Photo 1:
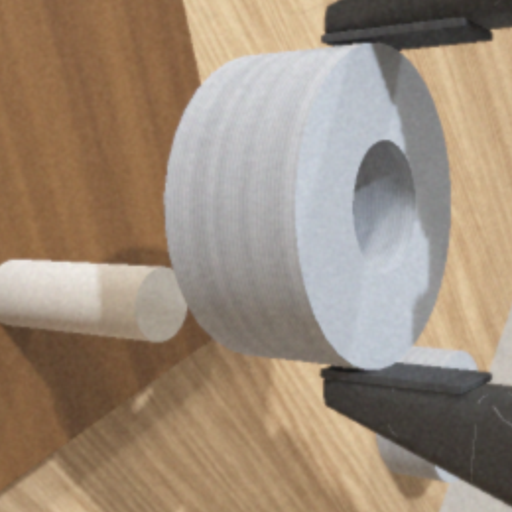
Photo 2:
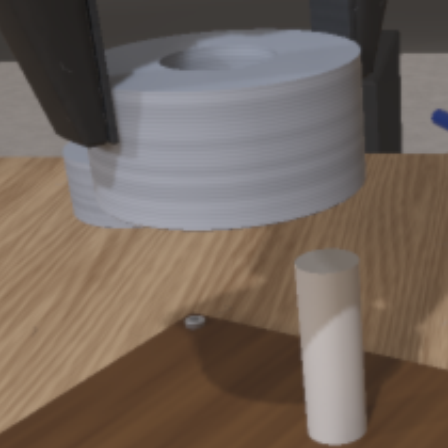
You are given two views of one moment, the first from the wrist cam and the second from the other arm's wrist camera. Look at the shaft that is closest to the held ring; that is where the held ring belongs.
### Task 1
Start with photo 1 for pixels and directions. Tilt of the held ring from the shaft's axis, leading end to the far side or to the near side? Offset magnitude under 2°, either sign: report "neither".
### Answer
neither
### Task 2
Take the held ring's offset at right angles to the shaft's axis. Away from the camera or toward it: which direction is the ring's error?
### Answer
Away from the camera.
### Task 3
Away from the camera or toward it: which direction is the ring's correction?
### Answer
Toward the camera.
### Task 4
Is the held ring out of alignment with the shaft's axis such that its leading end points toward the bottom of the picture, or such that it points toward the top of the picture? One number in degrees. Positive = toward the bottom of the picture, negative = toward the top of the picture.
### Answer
0
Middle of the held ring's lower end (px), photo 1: x=267, y=205
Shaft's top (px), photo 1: x=162, y=304
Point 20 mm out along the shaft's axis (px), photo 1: x=266, y=312
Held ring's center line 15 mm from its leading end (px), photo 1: x=354, y=206
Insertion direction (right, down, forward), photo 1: [-0.86, 0.00, 0.51]
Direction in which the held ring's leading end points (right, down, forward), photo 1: [-0.87, -0.01, 0.50]
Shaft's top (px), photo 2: x=326, y=260
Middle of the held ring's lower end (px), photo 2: x=232, y=184
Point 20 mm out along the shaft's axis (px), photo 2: x=319, y=148
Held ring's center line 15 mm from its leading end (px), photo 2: x=221, y=90
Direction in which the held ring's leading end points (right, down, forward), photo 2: [0.05, 0.85, 0.52]
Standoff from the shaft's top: 0.017 m
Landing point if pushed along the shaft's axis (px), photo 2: x=242, y=279
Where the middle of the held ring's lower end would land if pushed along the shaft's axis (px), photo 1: x=182, y=205
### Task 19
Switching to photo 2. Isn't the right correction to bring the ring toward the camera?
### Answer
No
